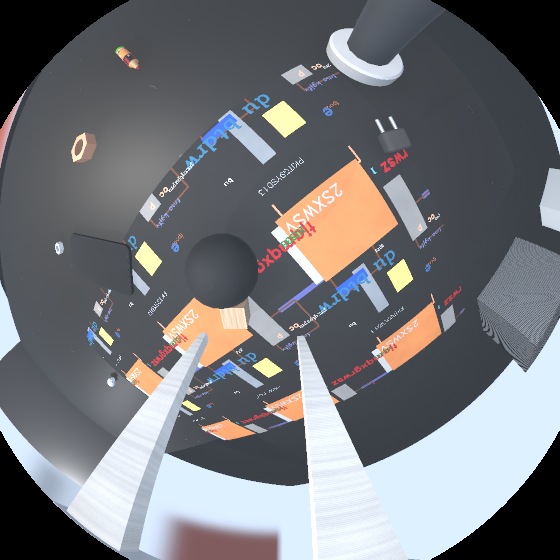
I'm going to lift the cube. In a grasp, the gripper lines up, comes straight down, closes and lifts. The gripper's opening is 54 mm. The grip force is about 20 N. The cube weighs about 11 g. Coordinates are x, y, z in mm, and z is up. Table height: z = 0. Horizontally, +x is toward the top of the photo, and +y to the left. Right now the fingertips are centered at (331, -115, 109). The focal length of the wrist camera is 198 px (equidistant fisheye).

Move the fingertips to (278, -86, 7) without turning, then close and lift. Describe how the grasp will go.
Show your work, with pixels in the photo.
Open fingertips: (219, 316) and (264, 317)
Their height above the table: 7 mm
Way in: clear.
The fingers overlap it by 20 mm from their tips.
Width at the pads: 26 mm
Once gripped, the pads press on it head-on.
Weight: about 11 g
Center of mass: (235, 312), 12 mm horizontally from the middle of where it's gripped
The pads can hold that.
Answer: It's held firmly, and lifts cleanly.

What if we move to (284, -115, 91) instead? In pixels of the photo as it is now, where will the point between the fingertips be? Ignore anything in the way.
(258, 368)

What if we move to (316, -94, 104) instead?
(222, 349)

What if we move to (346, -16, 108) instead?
(118, 307)
